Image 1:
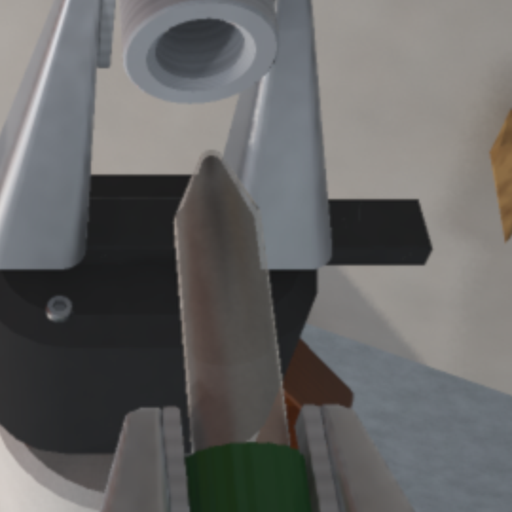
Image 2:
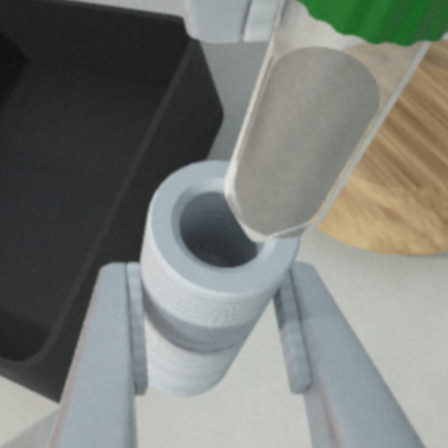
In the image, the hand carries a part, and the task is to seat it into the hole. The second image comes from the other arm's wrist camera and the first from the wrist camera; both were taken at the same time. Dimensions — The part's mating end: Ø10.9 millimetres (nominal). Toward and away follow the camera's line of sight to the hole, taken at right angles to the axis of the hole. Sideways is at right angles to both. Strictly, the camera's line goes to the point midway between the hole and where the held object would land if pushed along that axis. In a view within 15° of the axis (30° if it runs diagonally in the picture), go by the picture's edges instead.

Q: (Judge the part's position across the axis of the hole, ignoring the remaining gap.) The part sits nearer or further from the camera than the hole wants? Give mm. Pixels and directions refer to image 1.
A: Further, 6.6 mm.

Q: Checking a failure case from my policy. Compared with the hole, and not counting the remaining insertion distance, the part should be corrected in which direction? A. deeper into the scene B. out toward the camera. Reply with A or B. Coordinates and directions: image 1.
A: B
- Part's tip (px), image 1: (210, 155)
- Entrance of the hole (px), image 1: (200, 56)
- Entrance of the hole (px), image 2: (224, 223)
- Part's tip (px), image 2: (257, 231)
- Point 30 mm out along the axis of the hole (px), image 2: (272, 90)
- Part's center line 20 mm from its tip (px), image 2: (300, 139)
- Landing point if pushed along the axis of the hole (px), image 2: (240, 268)
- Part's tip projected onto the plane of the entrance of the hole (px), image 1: (203, 88)

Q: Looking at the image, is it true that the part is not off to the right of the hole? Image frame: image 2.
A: No
